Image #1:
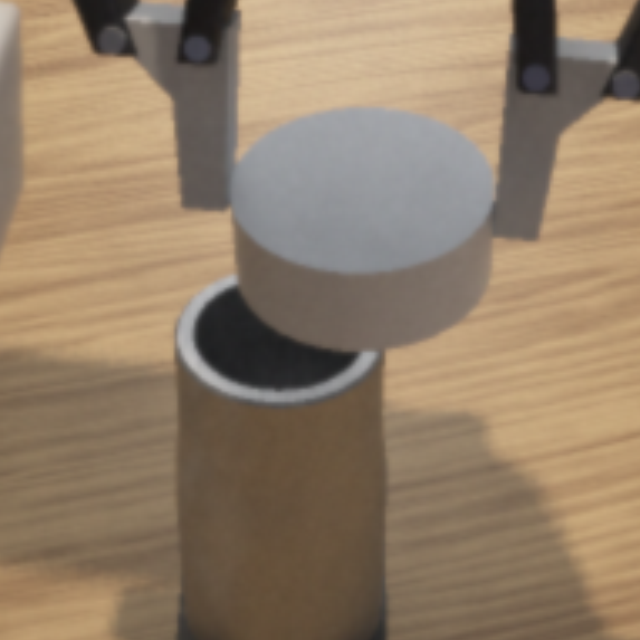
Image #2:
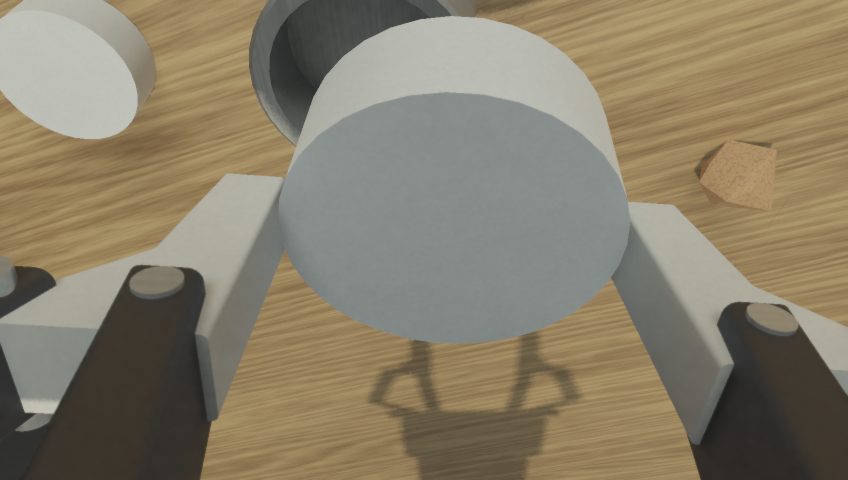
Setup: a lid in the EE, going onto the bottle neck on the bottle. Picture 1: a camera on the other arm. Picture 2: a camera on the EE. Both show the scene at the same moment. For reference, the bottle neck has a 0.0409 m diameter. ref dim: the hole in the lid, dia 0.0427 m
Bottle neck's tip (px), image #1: (279, 331)
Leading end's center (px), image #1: (363, 263)
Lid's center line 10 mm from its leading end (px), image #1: (362, 222)
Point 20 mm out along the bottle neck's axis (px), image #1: (278, 250)
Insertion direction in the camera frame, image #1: [-0.04, 0.80, 0.59]
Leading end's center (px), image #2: (455, 159)
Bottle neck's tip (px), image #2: (364, 83)
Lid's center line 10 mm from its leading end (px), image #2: (453, 202)
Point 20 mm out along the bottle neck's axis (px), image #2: (353, 147)
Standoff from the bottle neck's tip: 19.6 mm
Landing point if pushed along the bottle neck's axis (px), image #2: (453, 95)
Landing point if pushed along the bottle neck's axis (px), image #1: (361, 343)
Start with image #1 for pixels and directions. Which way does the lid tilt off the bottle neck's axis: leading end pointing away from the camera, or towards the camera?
Away
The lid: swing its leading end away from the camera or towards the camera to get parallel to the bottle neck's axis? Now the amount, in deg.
2° towards
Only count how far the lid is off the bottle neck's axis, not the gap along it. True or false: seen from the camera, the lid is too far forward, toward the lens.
True
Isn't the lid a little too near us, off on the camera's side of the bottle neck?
Yes
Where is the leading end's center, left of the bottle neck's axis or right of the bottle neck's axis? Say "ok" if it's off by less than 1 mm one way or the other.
Right
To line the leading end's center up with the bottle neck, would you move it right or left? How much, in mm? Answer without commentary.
15.7 mm left
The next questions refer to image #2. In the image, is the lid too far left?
No
